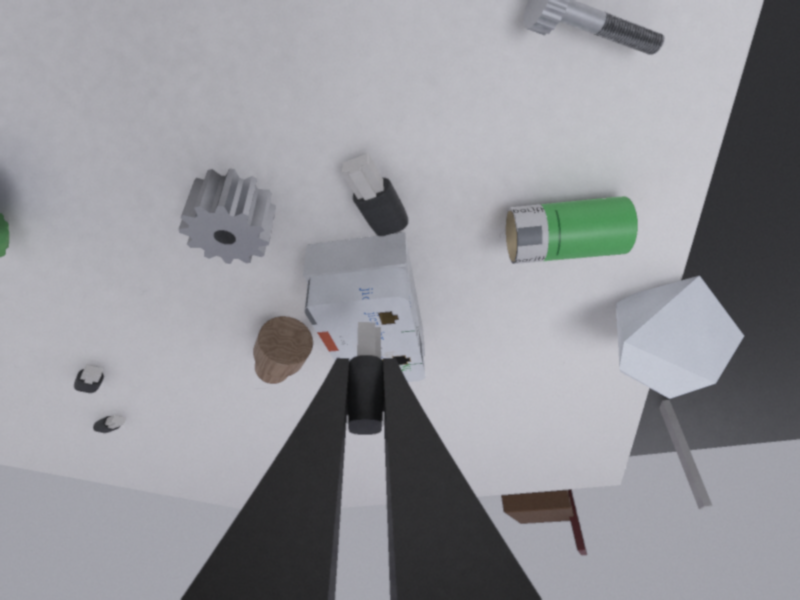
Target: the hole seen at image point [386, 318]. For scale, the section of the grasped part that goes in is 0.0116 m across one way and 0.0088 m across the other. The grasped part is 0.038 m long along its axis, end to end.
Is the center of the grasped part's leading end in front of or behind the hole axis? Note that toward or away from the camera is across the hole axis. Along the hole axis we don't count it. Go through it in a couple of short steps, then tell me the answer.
Leading end at (366, 329), hole at (386, 318)
Gap along the axis ≈ 24.4 mm
Pushed straight in, it lands at (367, 279)
Its miss has a component of 39.0 px toward the viewer
Scale that way ≈ 1.24 px/mm
Offset = 39.0 / 1.24 = 31.5 mm
=> in front
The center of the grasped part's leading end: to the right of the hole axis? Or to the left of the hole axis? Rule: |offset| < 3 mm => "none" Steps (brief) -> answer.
Leading end at (366, 329), hole at (386, 318)
Gap along the axis ≈ 24.4 mm
Pushed straight in, it lands at (367, 279)
Its miss has a component of 19.3 px to the left
Scale that way ≈ 2.22 px/mm
Offset = 19.3 / 2.22 = 8.7 mm
=> left
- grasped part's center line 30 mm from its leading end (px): (365, 404)
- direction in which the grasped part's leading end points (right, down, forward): [-0.02, -0.83, 0.56]
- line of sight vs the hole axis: 59 degrees
